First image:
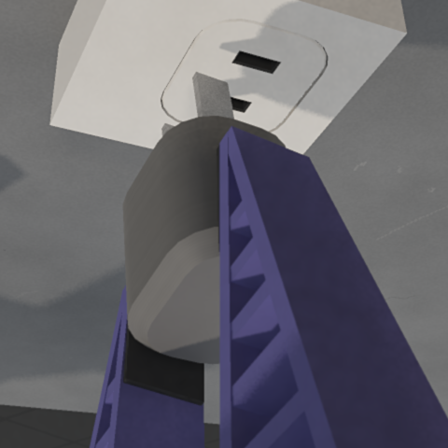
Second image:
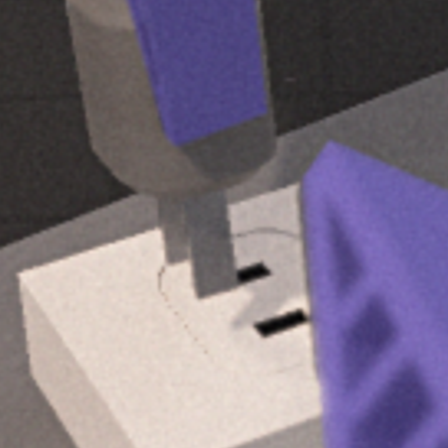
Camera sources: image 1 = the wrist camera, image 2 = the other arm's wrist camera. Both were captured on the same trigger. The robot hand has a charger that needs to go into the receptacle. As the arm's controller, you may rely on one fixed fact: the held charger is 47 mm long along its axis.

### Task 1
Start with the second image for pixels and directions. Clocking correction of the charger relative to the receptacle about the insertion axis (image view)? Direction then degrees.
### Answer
CCW 5 deg
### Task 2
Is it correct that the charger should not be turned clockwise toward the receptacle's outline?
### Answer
Yes
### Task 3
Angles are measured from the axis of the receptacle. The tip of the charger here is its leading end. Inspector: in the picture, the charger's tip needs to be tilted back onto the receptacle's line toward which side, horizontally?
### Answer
Left
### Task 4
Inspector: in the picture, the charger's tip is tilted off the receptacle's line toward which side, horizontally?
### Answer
Right
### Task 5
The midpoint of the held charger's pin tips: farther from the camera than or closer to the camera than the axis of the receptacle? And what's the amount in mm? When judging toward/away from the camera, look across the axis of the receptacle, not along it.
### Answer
closer, 4.3 mm
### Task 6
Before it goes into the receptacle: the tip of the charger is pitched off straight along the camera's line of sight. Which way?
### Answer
Toward the lens
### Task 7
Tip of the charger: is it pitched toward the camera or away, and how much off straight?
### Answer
Toward, 12°
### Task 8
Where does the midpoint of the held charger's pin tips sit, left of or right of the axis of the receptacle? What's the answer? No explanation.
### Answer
left
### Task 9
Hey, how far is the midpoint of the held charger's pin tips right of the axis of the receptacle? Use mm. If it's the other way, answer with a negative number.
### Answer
-8.9
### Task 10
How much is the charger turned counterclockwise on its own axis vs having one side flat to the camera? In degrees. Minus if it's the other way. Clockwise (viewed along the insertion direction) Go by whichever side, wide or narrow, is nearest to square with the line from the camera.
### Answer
16
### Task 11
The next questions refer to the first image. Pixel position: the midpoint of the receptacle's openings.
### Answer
(242, 83)
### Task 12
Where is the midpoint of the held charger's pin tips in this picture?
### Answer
(193, 104)
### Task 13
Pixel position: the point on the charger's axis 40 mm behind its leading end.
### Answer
(217, 274)
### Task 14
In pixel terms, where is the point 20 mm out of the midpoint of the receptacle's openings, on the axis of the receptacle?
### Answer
(245, 169)
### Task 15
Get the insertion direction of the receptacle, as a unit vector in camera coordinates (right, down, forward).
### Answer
[-0.01, -0.81, 0.58]
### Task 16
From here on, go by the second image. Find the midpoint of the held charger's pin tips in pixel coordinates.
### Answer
(201, 276)
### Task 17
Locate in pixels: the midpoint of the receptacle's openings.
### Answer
(262, 299)
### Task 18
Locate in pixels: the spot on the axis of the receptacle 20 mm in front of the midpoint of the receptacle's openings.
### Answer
(261, 194)
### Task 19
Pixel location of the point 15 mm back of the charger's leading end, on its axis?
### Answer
(188, 185)
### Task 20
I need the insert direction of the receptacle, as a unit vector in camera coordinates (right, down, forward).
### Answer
[0.04, 0.75, 0.66]
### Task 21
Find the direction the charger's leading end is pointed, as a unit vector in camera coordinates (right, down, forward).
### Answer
[0.14, 0.86, 0.49]
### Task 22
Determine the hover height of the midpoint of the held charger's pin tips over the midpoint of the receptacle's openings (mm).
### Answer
8.3 mm
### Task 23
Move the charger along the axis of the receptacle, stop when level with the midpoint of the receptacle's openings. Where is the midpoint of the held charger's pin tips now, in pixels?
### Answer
(203, 318)
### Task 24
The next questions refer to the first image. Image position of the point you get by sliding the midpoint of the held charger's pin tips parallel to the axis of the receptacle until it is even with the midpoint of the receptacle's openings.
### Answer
(193, 70)
